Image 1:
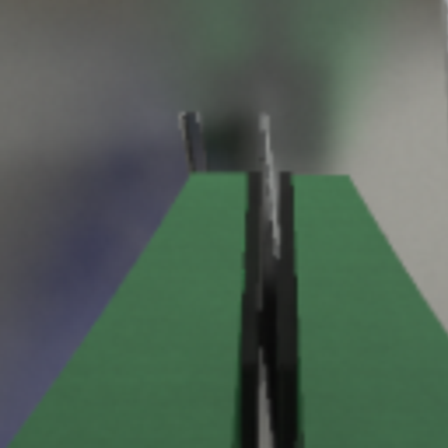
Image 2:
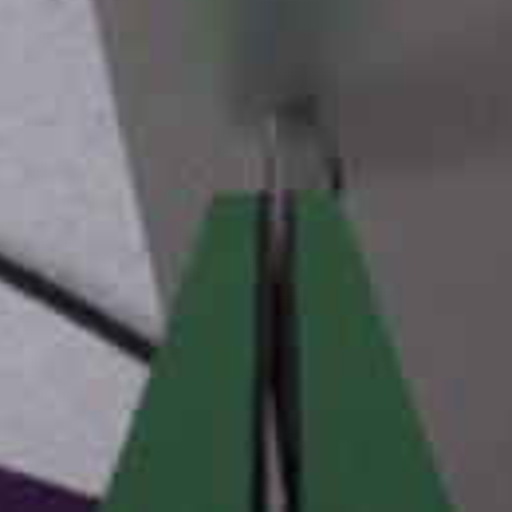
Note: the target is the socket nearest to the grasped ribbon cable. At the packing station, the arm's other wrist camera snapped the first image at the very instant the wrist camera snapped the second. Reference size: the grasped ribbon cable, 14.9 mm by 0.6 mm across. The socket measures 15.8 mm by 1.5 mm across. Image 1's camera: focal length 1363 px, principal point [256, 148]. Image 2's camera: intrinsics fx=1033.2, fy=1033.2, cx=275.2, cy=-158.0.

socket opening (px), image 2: [331, 148]
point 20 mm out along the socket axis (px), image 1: [189, 287]
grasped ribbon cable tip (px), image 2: [275, 164]
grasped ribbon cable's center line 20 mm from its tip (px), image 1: [269, 284]
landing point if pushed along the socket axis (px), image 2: [275, 156]
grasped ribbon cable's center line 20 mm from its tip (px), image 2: [275, 289]
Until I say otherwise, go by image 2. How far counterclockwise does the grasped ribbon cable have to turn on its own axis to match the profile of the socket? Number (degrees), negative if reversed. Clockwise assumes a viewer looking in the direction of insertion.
2
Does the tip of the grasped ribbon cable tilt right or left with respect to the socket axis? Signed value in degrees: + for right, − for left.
0
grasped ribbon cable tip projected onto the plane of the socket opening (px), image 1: [270, 176]
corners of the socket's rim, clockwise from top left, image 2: [318, 96], [330, 95], [343, 197], [332, 199]
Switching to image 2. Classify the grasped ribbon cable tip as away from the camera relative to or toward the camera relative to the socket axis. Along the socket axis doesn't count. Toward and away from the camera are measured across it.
away
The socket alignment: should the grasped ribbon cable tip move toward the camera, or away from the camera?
toward
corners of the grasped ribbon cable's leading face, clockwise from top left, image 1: [260, 114], [266, 114], [279, 247], [273, 248]
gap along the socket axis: 1 mm
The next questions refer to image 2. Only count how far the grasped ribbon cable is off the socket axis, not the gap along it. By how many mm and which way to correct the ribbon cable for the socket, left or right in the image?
7 mm right
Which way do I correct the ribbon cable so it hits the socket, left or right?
right
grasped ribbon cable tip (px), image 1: [270, 182]
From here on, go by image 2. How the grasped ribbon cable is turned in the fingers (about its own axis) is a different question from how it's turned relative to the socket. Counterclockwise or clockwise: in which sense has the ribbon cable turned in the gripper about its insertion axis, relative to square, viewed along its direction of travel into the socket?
Counterclockwise
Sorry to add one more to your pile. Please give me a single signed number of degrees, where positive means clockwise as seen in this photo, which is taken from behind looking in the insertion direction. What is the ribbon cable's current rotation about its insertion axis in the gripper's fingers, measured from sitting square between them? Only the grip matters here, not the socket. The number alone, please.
-5
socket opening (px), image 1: [200, 187]
